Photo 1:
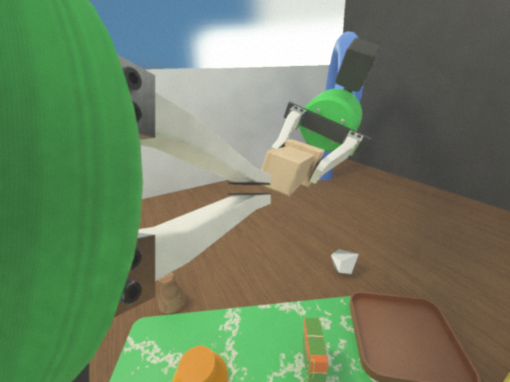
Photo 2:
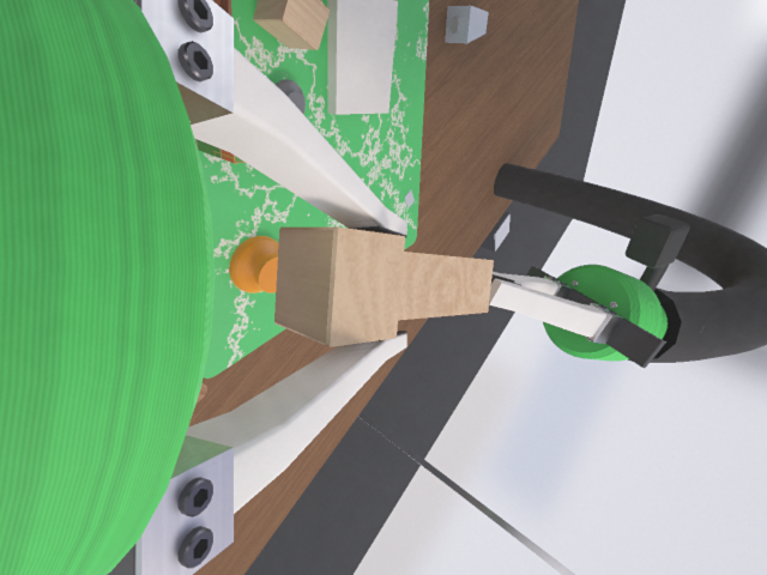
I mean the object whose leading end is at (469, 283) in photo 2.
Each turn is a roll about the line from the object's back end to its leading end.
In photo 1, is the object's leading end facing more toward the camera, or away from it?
Toward
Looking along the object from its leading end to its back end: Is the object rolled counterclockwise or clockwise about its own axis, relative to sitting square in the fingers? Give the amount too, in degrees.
Counterclockwise, 7.0 degrees
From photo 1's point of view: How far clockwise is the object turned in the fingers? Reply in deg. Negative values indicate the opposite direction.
-7.0
